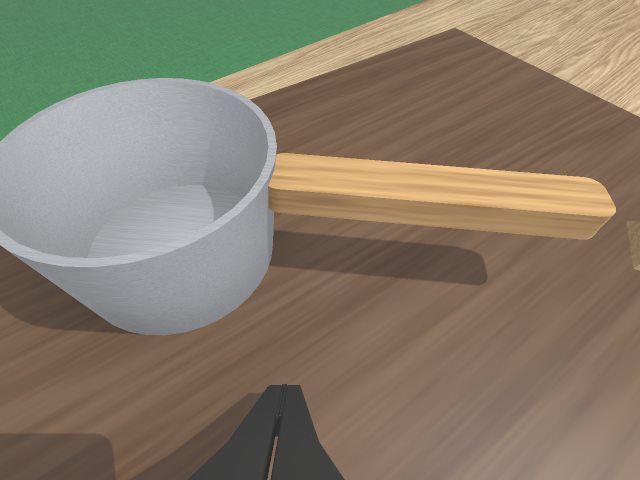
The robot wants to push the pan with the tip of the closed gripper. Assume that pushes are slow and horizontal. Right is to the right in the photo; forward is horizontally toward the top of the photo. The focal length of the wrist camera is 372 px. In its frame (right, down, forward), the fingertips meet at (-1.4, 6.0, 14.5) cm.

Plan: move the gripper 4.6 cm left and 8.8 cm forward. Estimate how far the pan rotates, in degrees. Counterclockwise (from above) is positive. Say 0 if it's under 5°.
10

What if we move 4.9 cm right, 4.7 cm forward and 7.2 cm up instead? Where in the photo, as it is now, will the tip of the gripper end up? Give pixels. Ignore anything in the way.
(434, 172)

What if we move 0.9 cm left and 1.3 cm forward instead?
(264, 359)

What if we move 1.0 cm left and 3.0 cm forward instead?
(264, 320)

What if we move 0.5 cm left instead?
(270, 392)

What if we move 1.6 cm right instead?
(326, 392)
